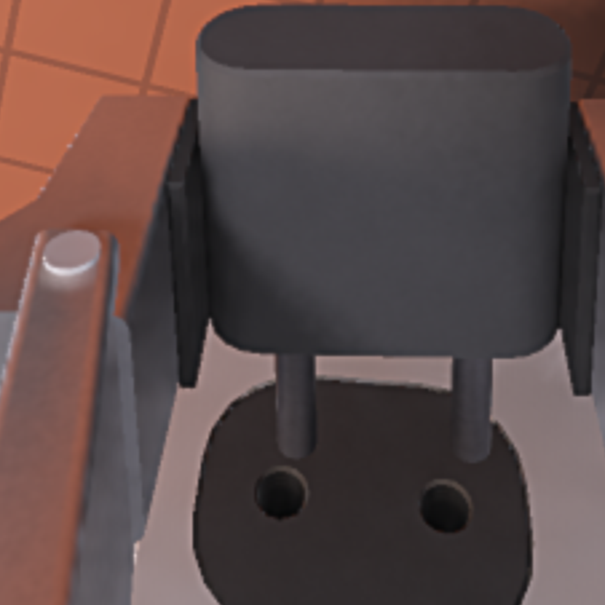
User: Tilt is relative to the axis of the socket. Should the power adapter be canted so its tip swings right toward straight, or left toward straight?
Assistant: Left
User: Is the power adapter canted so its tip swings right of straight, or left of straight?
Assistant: Right
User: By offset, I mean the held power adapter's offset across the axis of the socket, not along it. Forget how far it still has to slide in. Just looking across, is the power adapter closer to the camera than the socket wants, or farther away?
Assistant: closer
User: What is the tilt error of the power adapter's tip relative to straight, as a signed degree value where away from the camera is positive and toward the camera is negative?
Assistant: -7°
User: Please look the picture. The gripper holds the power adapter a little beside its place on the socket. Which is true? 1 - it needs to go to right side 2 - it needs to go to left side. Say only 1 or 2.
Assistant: 2
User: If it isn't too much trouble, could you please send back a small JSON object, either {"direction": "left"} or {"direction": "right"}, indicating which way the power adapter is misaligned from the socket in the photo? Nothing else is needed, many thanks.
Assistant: {"direction": "right"}
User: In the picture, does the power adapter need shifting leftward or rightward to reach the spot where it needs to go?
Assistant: It needs shifting leftward.
